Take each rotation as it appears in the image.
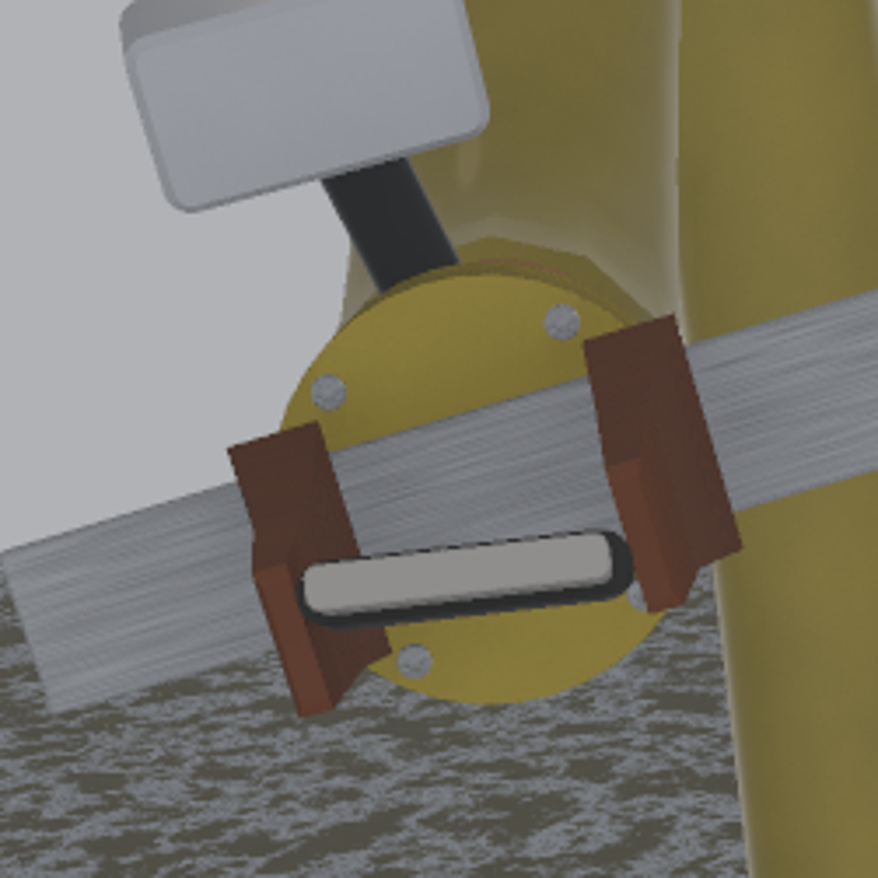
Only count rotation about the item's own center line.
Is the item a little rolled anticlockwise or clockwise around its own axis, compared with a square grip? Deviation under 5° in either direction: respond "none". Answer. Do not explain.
Clockwise

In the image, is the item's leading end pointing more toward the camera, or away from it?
Toward
